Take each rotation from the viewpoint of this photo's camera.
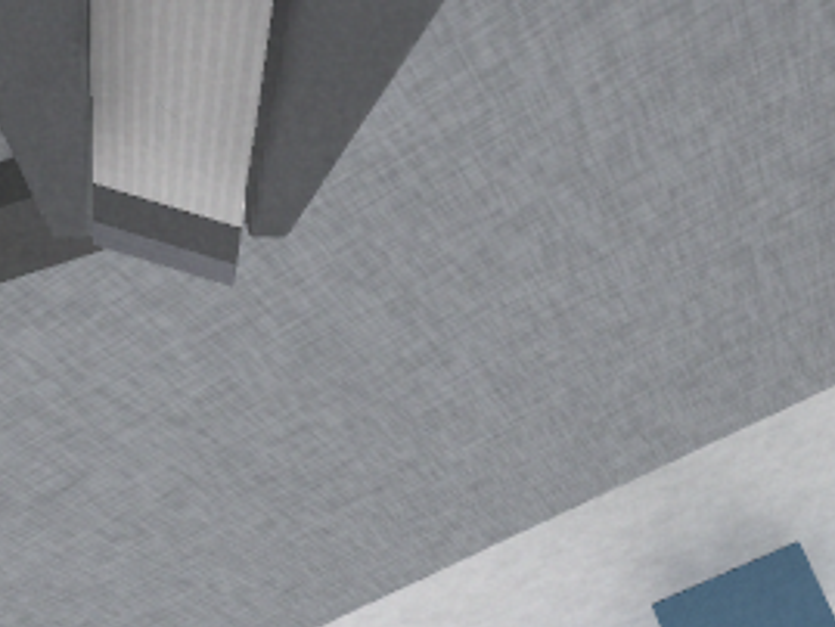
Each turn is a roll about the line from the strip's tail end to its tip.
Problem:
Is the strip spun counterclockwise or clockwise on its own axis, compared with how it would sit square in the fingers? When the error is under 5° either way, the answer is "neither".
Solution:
Clockwise
